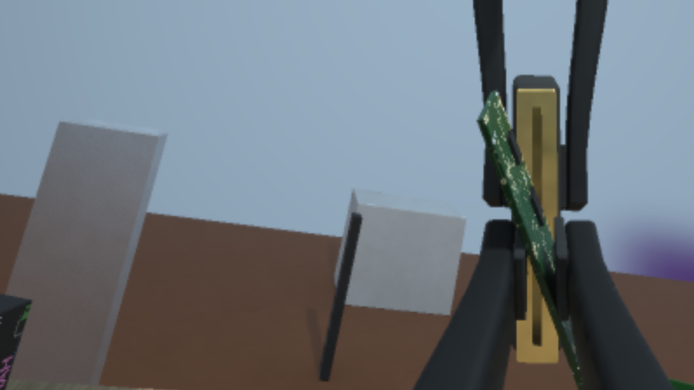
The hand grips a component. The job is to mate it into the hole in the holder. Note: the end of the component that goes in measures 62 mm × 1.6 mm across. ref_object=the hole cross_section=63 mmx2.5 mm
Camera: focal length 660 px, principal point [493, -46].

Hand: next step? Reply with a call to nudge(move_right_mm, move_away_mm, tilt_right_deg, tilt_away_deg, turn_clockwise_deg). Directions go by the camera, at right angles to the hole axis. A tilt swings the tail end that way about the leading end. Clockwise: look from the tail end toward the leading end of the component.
nudge(-0.9, 8.7, 1, -1, 21)

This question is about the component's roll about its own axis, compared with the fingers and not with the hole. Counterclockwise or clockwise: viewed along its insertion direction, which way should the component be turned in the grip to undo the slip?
It should be turned clockwise in the grip.
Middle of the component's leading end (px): [539, 208]
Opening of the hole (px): [537, 224]
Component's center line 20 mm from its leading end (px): [539, 236]
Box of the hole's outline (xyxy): [532, 107, 542, 345]
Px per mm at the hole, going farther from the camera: 3.8
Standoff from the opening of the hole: 16.5 mm
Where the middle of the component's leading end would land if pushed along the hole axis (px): [537, 191]
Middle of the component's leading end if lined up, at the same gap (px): [538, 244]
